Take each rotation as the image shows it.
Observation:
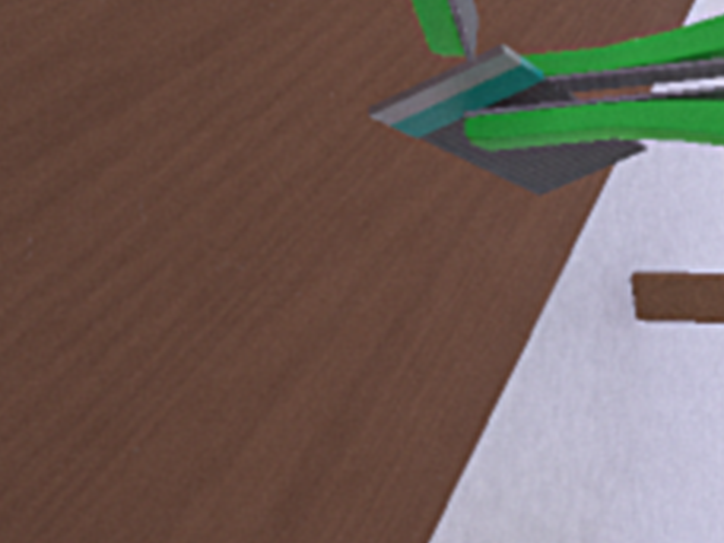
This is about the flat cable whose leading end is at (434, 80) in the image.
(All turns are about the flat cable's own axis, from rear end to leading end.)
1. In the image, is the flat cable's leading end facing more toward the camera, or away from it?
Toward

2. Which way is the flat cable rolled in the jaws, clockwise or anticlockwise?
Anticlockwise
